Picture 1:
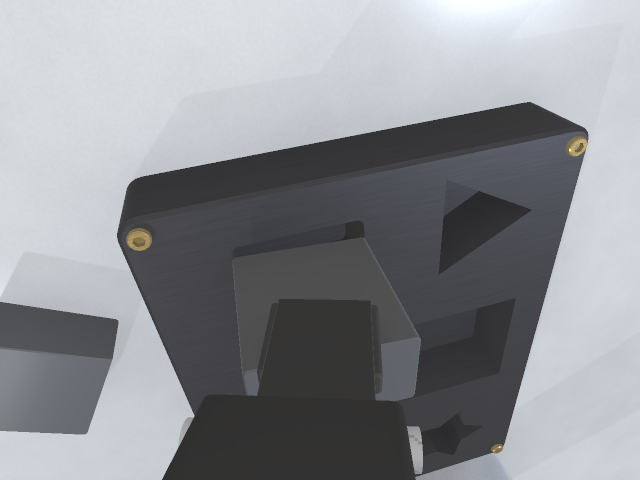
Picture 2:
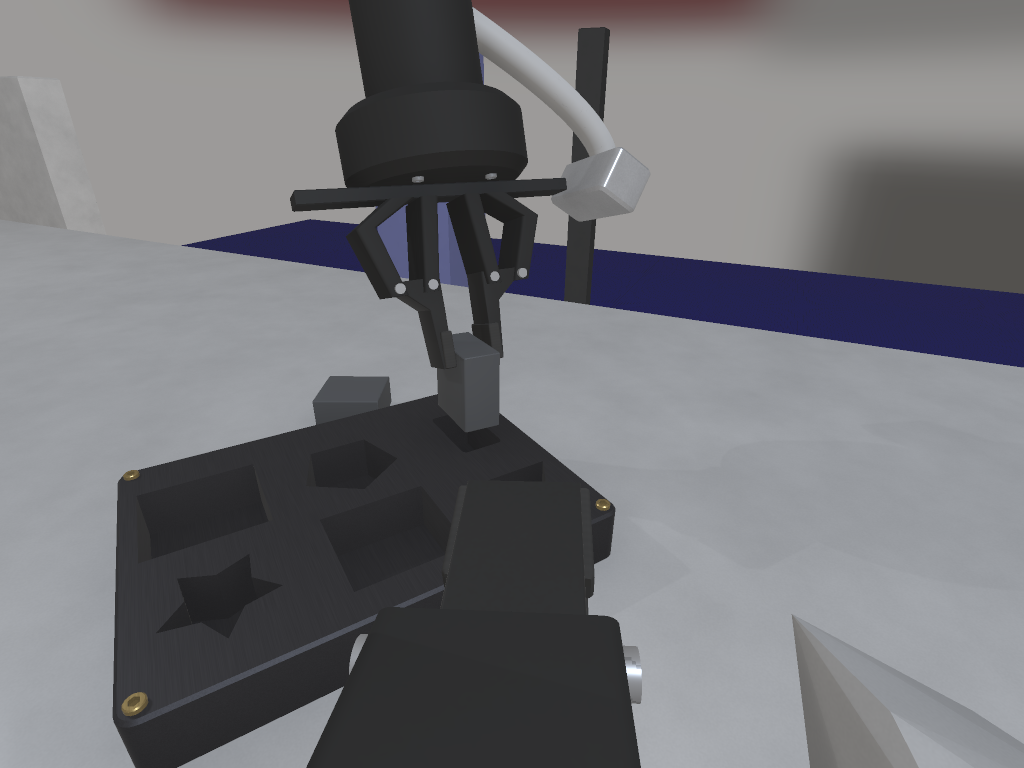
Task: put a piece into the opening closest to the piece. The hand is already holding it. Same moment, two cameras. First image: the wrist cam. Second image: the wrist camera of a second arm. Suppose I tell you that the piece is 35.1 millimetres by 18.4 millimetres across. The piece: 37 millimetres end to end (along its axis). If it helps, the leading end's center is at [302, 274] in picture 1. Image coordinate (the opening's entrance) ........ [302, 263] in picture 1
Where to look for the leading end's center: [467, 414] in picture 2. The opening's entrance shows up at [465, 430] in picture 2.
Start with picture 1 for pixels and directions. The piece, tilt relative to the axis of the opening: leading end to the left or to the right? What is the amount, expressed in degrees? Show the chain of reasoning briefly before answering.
Leading end at [302, 274]
10 mm back along its center line: [309, 298]
If it were straight, that would be at [310, 298]
The difference has a component of 1.1 px to the left
At about 3.98 px/mm, that's 1.1 / 3.98 = 0.3 mm
Its tail end leans asin(0.3 / 10) = 2° that way, so its leading end points to the right
Final answer: Right, 2 degrees
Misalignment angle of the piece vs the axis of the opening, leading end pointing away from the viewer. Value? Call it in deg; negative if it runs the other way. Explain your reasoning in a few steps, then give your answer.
Leading end at [302, 274]
10 mm back along its center line: [309, 298]
If it were straight, that would be at [310, 298]
The difference has a component of 1.0 px toward the viewer
At about 2.89 px/mm, that's 1.0 / 2.89 = 0.3 mm
Its tail end leans asin(0.3 / 10) = 2° that way, so its leading end points away from the viewer
Final answer: +2
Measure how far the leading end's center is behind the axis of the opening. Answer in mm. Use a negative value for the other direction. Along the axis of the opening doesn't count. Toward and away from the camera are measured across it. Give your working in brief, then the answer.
Picture 1: leading end at [302, 274], opening at [302, 263]
Picture 2: leading end at [467, 414], opening at [465, 430]
Let g be the gap along the axis, d the offset away from picture 1's camera, and s the offset to the right in picture 1
s ≈ -1.2 mm
In picture 1 it looks 2.8 mm out along the axis: 0.63 g + 0.77 d + 0.01 s = 2.8
In picture 2 it looks 7.7 mm out along the axis: 0.86 g - 0.29 d - 0.41 s = 7.7
Solving: g = 7.5 mm, d = -2.5 mm
Final answer: -2.5
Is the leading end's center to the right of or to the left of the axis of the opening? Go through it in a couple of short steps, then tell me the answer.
Leading end at [302, 274], opening at [302, 263]
Gap along the axis ≈ 7.5 mm
Pushed straight in, it lands at [296, 258]
Its miss has a component of 4.2 px to the left
Scale that way ≈ 3.51 px/mm
Offset = 4.2 / 3.51 = 1.2 mm
Final answer: Left
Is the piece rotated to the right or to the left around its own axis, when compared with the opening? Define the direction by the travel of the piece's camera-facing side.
Right
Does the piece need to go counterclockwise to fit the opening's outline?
Yes
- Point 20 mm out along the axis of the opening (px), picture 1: [320, 310]
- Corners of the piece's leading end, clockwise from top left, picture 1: [231, 257], [364, 236], [364, 289], [241, 311]
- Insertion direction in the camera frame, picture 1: [-0.24, -0.54, 0.80]
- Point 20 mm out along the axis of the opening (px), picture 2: [464, 394]
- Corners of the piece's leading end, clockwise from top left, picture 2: [437, 404], [469, 398], [500, 425], [465, 433]
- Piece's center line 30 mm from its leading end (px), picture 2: [466, 358]
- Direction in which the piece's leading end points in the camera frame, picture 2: [-0.02, 0.92, 0.39]
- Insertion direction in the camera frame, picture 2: [-0.01, 0.90, 0.43]
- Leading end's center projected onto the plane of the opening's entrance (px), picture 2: [468, 427]
